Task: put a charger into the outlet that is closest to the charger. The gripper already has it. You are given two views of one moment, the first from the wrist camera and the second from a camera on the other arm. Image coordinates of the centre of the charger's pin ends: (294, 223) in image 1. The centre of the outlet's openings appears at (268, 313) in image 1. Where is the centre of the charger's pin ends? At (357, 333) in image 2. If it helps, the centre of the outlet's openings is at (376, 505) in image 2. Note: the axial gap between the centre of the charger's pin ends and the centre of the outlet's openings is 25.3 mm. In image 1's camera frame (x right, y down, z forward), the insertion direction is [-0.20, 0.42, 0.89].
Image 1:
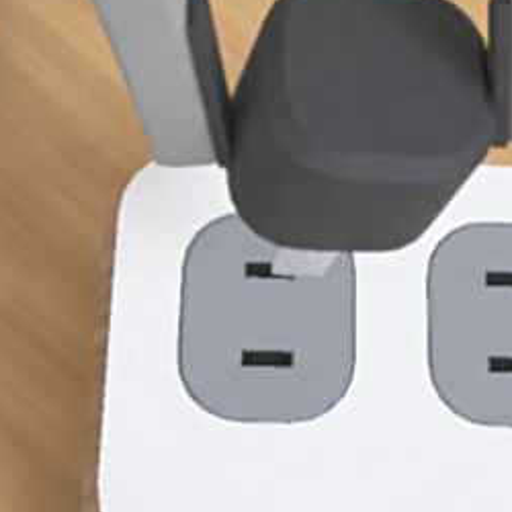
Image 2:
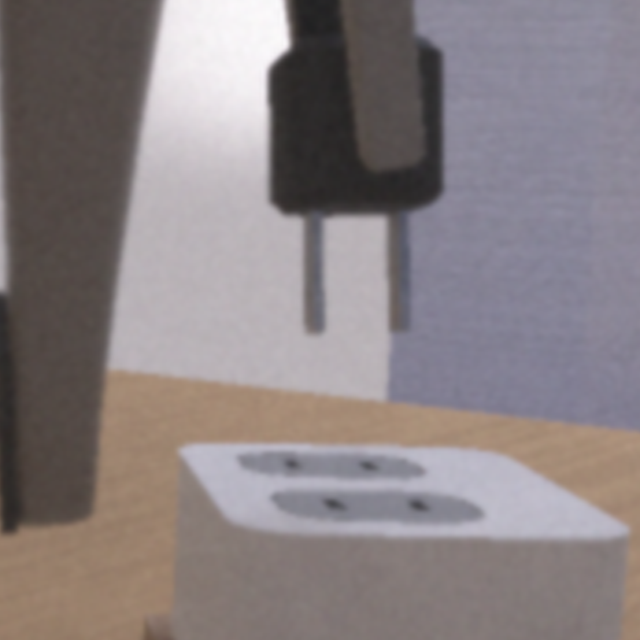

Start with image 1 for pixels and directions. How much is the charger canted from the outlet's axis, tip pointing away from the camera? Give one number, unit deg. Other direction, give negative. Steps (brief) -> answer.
Tip at (294, 223)
30 mm back along its center line: (356, 118)
If it were straight, that would be at (319, 126)
The difference has a component of 18.1 px farther from the camera
At about 8.35 px/mm, that's 18.1 / 8.35 = 2.2 mm
Its top leans asin(2.2 / 30) = 4° that way, so its tip points closer to the camera
Answer: -4
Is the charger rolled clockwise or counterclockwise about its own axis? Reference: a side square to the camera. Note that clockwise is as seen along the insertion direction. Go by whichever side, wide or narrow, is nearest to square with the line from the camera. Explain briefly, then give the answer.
Across its tip, its midline runs from (269, 222) to (318, 224)
Square to the camera, that would run from (272, 210) to (316, 235)
So it's rolled about 31° counterclockwise
Answer: counterclockwise
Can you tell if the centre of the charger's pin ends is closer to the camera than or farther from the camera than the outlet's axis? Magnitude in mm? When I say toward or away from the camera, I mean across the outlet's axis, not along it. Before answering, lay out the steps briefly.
Image 1: tip at (294, 223), outlet at (268, 313)
Image 2: tip at (357, 333), outlet at (376, 505)
Let g be the gap along the axis, d the offset away from image 1's camera, and s the offset to the right in image 1
s ≈ 0.2 mm
In image 1 it looks 11.7 mm out along the axis: 0.3 g + 0.95 d = 11.7
In image 2 it looks 24.9 mm out along the axis: 0.98 g + 0.19 s = 24.9
Solving: g = 25.4 mm, d = 4.3 mm
Answer: farther, 4.3 mm
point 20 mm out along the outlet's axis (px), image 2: (384, 371)
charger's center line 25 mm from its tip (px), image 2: (354, 161)
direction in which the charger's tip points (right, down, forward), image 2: [0.02, 1.00, 0.04]
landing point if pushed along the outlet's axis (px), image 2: (347, 503)
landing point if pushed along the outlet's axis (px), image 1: (277, 285)
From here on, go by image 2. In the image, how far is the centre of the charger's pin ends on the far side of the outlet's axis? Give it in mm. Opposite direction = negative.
0.2
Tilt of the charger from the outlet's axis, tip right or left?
right
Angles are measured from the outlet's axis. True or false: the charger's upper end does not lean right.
true
